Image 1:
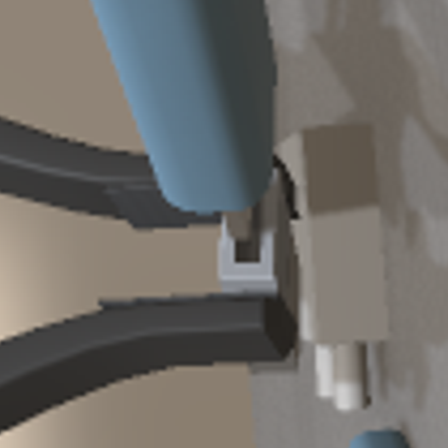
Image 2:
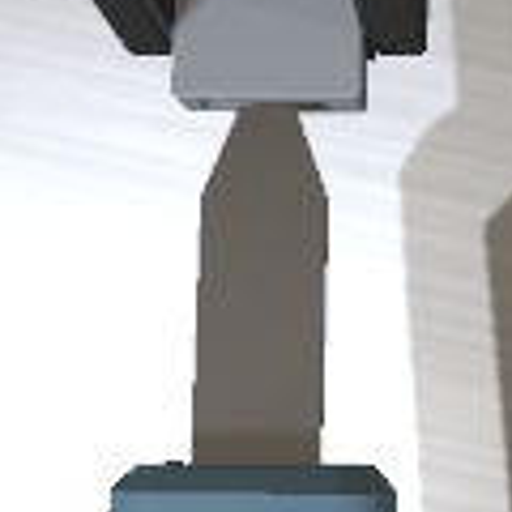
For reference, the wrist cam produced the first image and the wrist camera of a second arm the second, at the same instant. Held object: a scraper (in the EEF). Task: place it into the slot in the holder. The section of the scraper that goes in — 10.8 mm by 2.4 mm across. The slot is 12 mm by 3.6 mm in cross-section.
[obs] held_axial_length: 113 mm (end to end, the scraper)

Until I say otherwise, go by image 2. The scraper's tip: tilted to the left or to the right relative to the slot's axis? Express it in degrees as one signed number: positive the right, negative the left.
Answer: 0.0
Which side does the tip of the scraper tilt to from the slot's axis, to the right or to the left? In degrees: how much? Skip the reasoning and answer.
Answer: 0.0°
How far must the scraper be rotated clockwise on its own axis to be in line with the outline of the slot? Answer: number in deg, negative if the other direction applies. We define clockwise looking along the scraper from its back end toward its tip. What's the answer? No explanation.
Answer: 0.0
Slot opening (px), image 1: (249, 221)
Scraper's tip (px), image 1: (246, 222)
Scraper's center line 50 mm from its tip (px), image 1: (200, 51)
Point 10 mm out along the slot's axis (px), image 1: (241, 192)
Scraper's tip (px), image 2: (268, 106)
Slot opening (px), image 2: (271, 105)
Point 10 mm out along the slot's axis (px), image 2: (267, 219)
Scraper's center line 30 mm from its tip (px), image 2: (256, 459)
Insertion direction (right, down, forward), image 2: [0.01, -0.98, 0.19]
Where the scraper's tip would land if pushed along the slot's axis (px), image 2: (268, 104)
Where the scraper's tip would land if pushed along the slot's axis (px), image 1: (246, 222)
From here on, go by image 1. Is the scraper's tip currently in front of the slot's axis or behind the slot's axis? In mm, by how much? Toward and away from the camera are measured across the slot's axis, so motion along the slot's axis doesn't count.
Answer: 0.0 mm
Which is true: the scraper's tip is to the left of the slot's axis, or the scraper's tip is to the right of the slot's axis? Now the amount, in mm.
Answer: Left, 0.4 mm
